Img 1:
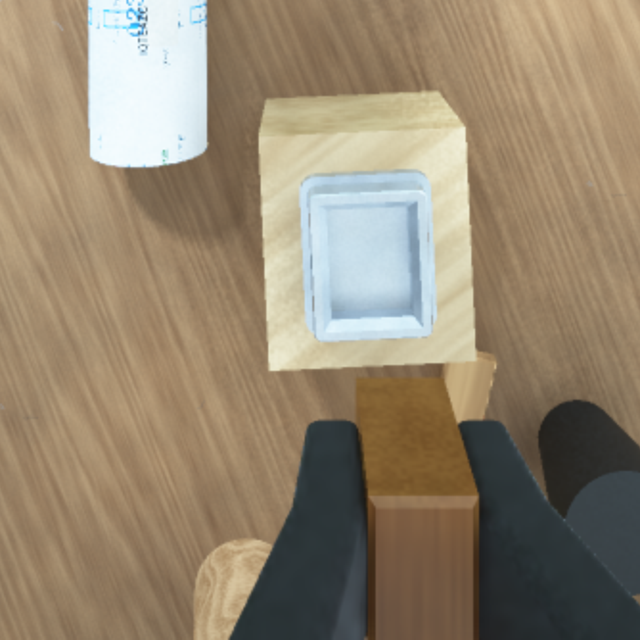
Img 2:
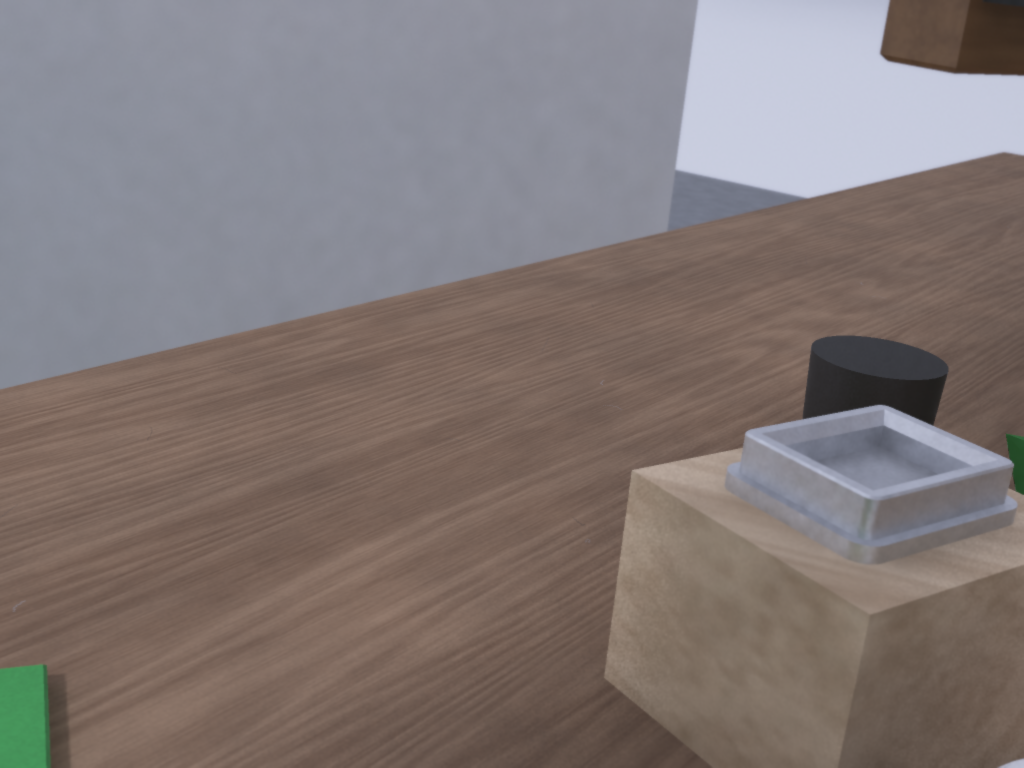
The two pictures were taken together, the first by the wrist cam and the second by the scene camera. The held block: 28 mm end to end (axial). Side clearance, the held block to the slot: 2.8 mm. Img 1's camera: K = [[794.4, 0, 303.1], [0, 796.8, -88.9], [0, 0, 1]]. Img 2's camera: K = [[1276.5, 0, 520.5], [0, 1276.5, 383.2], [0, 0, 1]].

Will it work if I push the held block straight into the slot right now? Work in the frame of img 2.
No. Turn the held block 3 deg anticlockwise, as seen from its rear end. Then guide it straight in.
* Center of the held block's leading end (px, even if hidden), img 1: [398, 438]
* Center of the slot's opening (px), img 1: [370, 266]
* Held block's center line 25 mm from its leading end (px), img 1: [420, 561]
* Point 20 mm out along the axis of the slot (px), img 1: [378, 307]
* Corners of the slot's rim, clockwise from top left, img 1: [326, 213], [409, 209], [414, 320], [331, 324]
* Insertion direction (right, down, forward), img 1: [0.00, 0.00, 1.00]
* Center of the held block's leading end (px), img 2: [964, 68]
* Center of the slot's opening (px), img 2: [879, 446]
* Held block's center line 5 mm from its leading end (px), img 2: [971, 34]
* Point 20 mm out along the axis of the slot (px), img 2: [902, 331]
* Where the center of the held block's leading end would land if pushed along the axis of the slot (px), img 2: [886, 446]
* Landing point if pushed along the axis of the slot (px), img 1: [368, 271]
